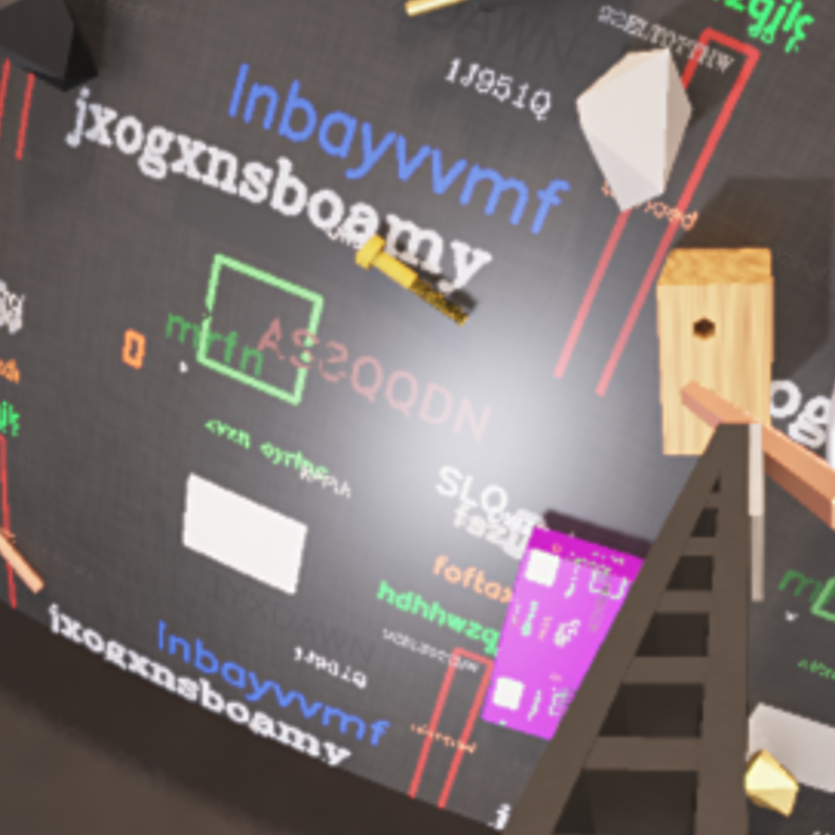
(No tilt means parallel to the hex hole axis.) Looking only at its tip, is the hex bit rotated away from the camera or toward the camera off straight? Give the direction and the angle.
Away from the camera, 16°

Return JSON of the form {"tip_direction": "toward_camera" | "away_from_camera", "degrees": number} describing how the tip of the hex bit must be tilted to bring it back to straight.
{"tip_direction": "toward_camera", "degrees": 16}

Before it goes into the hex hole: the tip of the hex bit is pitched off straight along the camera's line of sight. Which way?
Away from the lens

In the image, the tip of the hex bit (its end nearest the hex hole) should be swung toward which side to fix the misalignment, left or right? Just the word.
right

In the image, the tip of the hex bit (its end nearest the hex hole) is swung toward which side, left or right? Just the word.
left
